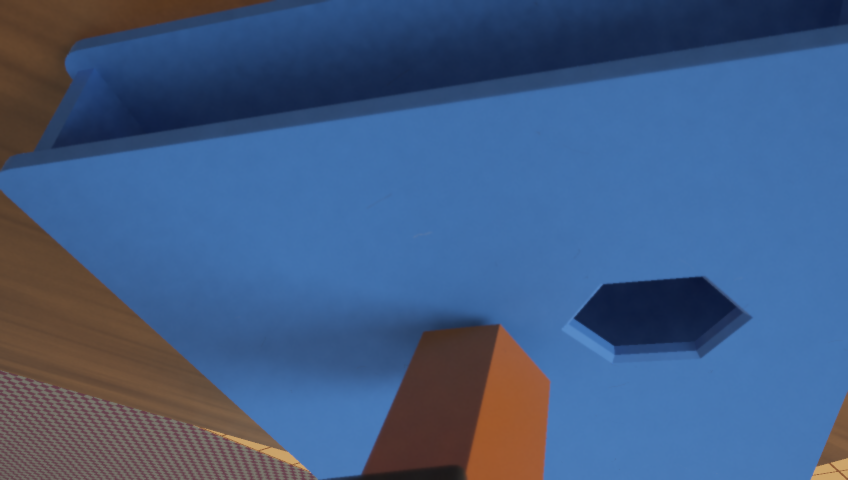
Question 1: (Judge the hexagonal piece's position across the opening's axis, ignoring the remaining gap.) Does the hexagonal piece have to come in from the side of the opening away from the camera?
Yes
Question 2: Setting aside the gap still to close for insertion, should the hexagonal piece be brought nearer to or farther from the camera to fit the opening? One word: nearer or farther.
nearer
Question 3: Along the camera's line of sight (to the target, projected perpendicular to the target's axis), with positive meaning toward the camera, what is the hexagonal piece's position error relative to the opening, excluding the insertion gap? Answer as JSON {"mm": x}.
{"mm": -7}
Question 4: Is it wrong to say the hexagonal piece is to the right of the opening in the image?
Yes
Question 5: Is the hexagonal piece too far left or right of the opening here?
left
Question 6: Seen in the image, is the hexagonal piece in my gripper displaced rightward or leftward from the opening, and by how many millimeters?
Leftward, 28 mm
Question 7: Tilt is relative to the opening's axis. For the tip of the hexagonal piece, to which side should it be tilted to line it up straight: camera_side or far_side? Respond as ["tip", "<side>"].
["tip", "camera_side"]
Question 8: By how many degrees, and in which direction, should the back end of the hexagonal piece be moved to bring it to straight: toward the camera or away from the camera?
33°, away from the camera
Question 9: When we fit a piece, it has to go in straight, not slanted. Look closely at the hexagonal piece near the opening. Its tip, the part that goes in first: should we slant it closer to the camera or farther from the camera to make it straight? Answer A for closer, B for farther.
A
